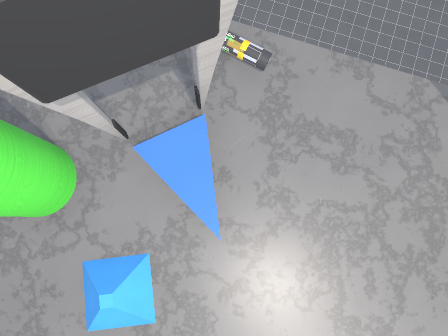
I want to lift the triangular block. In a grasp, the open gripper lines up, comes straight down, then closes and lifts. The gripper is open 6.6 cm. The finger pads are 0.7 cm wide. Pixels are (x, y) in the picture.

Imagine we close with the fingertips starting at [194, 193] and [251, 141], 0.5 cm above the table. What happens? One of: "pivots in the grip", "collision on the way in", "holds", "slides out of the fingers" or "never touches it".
collision on the way in
